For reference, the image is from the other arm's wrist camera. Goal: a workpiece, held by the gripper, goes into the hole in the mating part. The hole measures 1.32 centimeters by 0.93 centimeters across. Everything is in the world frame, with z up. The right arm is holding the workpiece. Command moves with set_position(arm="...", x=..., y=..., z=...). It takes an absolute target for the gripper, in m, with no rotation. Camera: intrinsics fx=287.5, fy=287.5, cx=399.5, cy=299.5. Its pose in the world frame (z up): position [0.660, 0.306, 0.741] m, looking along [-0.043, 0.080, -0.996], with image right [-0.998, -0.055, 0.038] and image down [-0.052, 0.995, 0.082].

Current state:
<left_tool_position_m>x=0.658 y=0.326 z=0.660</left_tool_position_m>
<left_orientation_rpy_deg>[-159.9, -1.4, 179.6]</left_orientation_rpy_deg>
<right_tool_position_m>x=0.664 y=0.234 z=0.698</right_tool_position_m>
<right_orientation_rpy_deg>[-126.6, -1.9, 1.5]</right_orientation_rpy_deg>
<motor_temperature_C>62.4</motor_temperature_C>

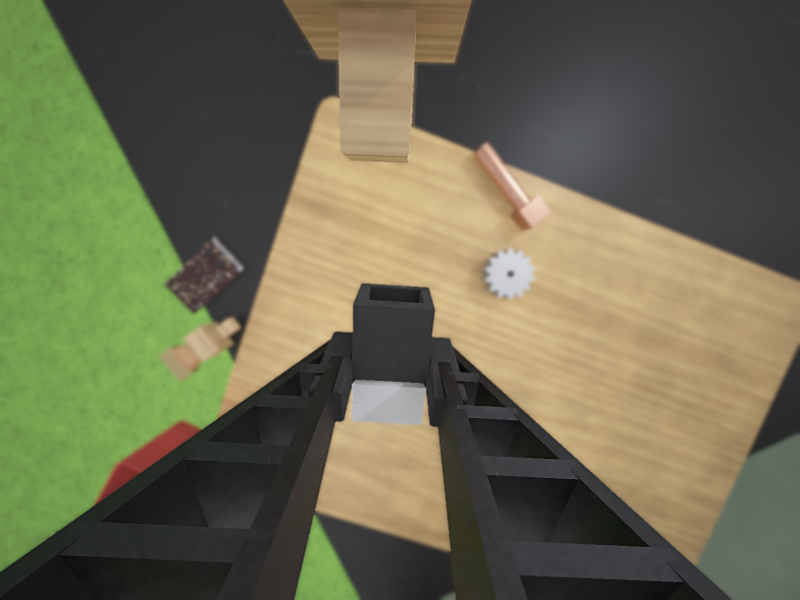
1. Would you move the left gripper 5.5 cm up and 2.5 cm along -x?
set_position(arm="left", x=0.633, y=0.326, z=0.715)
